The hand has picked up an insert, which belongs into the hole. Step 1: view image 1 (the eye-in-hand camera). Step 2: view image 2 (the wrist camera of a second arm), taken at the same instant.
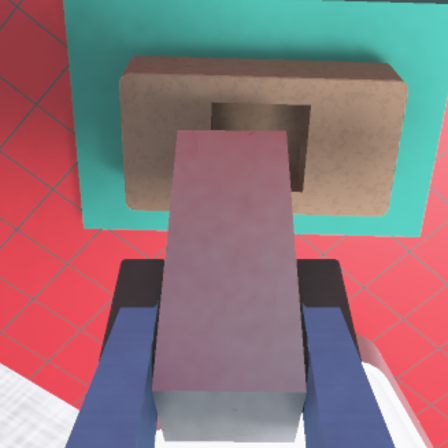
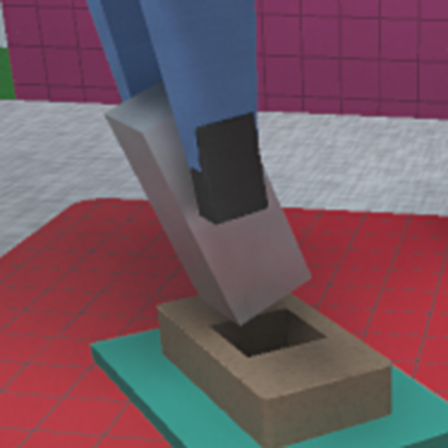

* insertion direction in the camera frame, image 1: [0.00, -0.43, 0.90]
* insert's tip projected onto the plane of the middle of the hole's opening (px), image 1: (231, 147)
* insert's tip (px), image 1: (231, 166)
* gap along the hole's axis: 10.7 mm
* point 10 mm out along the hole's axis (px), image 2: (266, 298)
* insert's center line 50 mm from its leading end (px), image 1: (229, 371)

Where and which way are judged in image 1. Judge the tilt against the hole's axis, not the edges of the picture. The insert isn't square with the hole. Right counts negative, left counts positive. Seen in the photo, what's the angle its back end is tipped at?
1.8°

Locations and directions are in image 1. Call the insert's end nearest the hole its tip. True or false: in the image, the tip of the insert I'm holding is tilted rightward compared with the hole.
True
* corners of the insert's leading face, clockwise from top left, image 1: (177, 130), (286, 130), (279, 198), (183, 198)

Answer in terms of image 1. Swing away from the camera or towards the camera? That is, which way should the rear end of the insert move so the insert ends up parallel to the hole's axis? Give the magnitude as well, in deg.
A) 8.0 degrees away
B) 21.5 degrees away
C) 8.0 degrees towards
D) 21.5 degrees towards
D

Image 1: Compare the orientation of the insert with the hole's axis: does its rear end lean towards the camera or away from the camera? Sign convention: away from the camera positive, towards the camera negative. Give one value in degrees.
21.5

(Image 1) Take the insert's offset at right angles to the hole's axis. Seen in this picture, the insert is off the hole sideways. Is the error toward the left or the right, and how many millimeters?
Toward the left, 6.9 mm

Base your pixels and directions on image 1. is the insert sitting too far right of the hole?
no

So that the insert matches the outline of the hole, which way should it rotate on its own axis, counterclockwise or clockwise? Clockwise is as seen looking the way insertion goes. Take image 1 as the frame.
clockwise

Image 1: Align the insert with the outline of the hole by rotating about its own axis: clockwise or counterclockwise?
clockwise
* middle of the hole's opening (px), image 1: (258, 148)

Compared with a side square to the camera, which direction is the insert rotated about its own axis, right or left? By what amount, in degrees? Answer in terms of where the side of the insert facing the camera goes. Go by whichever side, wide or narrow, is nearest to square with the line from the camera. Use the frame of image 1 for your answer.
left, 0.4 degrees
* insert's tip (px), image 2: (254, 287)
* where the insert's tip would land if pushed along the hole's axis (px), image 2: (256, 323)
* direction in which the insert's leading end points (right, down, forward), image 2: [0.30, 0.73, 0.62]
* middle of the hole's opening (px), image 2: (267, 331)
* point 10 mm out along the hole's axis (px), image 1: (260, 166)
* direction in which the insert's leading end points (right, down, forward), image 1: [0.01, -0.73, 0.68]

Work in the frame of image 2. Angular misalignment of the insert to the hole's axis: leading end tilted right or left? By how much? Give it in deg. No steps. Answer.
right, 19.4 degrees

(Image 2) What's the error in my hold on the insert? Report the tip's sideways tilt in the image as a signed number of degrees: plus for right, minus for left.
19.4°
